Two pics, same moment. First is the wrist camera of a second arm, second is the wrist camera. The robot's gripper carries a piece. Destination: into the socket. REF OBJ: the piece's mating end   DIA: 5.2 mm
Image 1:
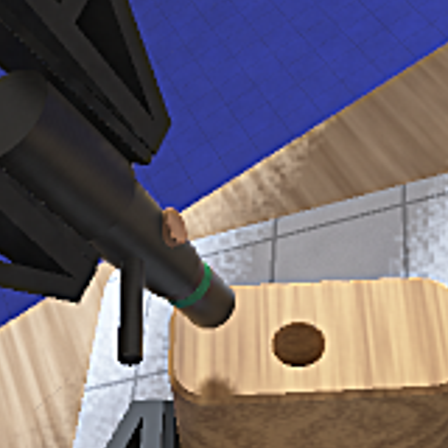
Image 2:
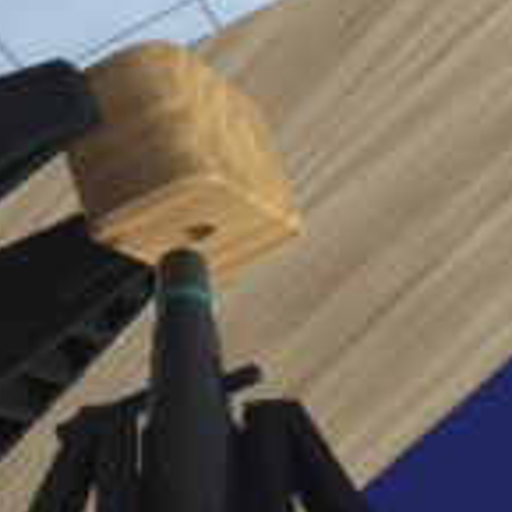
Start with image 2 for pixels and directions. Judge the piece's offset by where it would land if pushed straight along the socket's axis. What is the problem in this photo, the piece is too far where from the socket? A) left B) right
A

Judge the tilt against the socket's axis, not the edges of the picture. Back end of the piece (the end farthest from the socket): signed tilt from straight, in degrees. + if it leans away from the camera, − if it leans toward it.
-25°

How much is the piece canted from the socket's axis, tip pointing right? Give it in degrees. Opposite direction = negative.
+12

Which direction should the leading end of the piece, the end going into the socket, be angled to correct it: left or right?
left

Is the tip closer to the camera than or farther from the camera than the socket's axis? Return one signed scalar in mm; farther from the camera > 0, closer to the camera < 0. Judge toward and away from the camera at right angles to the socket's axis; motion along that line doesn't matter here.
-8.1

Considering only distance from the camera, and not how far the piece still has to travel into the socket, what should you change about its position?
Move it farther from the camera

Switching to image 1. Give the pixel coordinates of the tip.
(215,308)

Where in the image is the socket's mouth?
(298,344)

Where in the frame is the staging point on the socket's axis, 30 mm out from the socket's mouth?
(292,139)

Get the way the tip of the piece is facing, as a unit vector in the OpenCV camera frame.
[0.48, 0.55, 0.69]

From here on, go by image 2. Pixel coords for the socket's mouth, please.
(189,237)

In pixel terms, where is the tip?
(181,264)

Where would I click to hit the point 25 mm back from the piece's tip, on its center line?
(192,479)

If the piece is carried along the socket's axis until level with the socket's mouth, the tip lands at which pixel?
(165,215)

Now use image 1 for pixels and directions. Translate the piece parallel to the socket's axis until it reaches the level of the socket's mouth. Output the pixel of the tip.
(219,339)

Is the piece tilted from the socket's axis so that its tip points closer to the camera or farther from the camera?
farther

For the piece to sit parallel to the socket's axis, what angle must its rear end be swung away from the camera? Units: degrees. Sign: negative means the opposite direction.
+3
